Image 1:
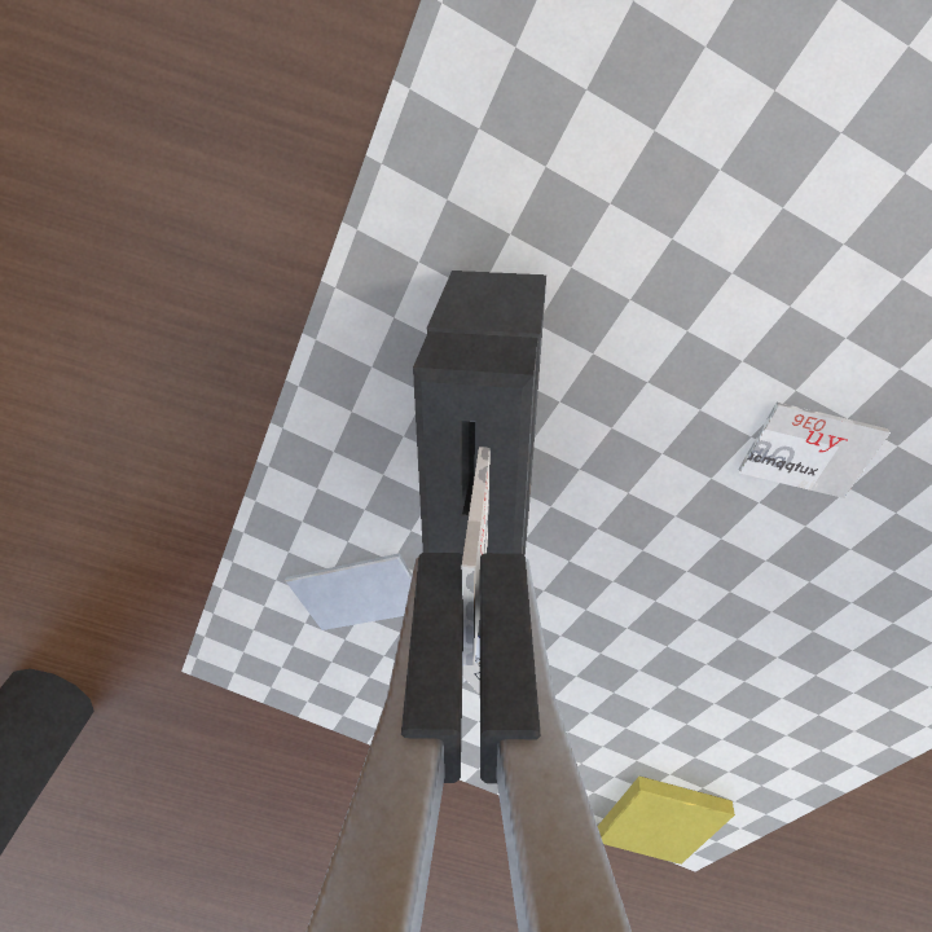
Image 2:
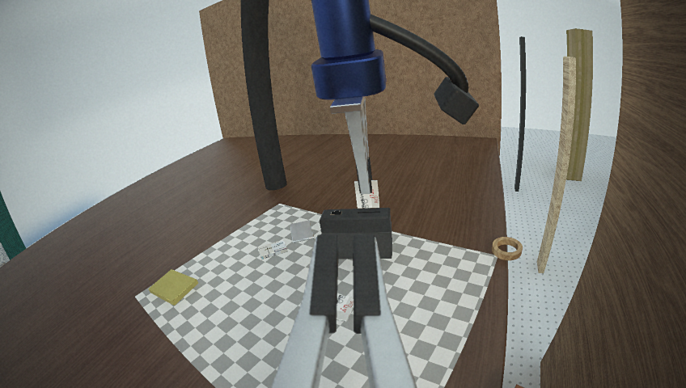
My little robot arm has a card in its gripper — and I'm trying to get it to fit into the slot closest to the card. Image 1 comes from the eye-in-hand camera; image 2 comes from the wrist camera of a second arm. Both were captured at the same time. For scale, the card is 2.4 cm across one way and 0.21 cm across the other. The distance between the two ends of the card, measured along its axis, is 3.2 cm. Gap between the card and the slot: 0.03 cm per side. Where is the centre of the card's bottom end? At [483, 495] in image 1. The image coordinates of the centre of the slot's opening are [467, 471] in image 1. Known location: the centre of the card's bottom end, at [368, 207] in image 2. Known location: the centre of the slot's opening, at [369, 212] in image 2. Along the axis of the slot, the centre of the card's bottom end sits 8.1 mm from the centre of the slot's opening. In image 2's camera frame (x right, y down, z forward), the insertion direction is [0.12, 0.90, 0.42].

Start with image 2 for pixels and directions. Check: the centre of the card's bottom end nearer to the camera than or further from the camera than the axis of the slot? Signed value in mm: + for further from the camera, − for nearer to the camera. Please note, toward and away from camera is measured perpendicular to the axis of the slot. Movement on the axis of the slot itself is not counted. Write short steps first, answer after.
Image 2: leading end at [368, 207], slot at [369, 212]
Image 1: leading end at [483, 495], slot at [467, 471]
Let g be the gap along the axis, d the offset away from image 2's camera, and s the offset to the right in image 2
s ≈ -0.3 mm
In image 2 it looks 5.0 mm out along the axis: 0.87 g + 0.49 d = 5.0
In image 1 it looks 4.2 mm across the axis (right is positive): -0.95 d - 0.3 s = 4.2
Solving: g = 8.2 mm, d = -4.3 mm
So: -4.3
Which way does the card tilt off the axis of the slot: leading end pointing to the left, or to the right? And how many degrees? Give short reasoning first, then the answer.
Leading end at [368, 207]
10 mm back along its center line: [367, 199]
If it were straight, that would be at [367, 199]
The difference has a component of 0.0 px to the left
At about 0.93 px/mm, that's 0.0 / 0.93 = 0.0 mm
Its tail end leans asin(0.0 / 10) = 0° that way
So: 0 deg
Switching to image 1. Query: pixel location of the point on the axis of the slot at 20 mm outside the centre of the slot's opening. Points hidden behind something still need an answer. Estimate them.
[453, 534]
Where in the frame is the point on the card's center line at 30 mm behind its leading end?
[469, 610]
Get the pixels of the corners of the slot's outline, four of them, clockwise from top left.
[461, 421], [474, 422], [474, 516], [461, 515]
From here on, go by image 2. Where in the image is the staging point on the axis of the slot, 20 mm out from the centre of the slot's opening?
[367, 196]
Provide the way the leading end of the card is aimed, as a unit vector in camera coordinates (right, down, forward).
[0.13, 0.88, 0.46]
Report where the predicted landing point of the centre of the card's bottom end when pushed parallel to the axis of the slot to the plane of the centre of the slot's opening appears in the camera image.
[369, 214]
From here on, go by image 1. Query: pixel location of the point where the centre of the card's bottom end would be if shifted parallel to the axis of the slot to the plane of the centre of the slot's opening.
[487, 472]
